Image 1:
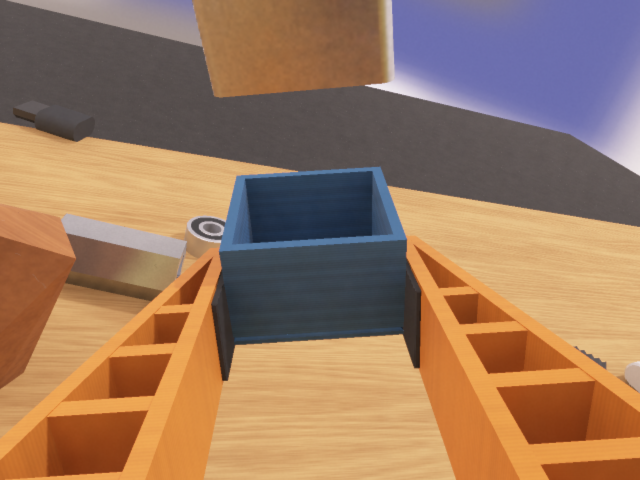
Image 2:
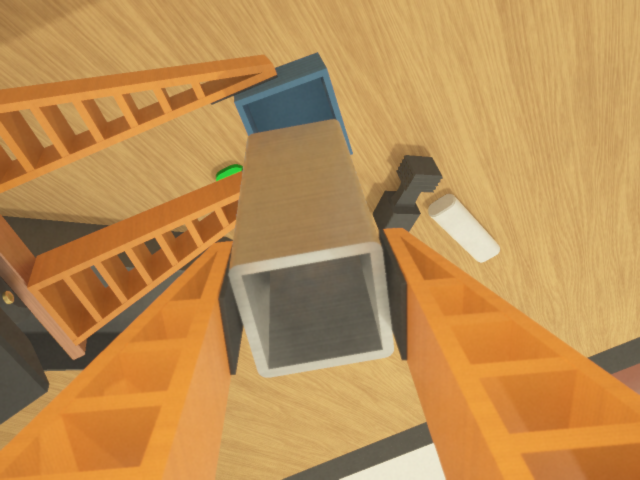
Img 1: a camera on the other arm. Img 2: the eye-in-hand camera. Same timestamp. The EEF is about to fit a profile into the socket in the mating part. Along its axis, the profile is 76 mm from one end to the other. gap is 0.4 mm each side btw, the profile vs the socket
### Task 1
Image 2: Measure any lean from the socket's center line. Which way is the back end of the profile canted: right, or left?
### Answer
It's canted left.
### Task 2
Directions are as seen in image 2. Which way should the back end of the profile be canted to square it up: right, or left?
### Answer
It should be canted right.
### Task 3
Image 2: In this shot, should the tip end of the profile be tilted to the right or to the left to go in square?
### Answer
It should be tilted to the left.
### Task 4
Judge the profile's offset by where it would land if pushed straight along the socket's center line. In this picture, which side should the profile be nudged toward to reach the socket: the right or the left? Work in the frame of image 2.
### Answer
It should be nudged toward the right.
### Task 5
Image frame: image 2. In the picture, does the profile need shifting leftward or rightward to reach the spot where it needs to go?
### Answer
It needs shifting rightward.
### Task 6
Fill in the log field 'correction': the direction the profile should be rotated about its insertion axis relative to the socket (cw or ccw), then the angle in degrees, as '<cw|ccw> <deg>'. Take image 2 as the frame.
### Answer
ccw 9
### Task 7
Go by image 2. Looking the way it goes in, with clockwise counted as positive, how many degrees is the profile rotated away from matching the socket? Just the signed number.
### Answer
+9
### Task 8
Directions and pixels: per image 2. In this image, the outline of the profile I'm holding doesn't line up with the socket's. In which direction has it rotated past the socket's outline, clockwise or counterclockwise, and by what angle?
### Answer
Clockwise, 9°.
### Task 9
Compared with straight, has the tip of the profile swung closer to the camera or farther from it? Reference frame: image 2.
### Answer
farther
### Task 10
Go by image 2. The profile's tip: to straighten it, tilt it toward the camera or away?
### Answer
Toward, by 4°.
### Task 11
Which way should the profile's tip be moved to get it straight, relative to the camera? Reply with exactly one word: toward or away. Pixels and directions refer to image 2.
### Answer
toward
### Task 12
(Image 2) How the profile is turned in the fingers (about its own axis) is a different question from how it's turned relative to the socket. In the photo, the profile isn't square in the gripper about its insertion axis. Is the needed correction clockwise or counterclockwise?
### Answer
Clockwise
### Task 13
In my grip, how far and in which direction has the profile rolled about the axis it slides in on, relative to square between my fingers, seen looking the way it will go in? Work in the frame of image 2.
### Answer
6° counterclockwise
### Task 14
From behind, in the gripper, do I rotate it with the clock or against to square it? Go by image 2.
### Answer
with
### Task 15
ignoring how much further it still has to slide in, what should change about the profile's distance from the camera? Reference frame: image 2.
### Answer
make it closer
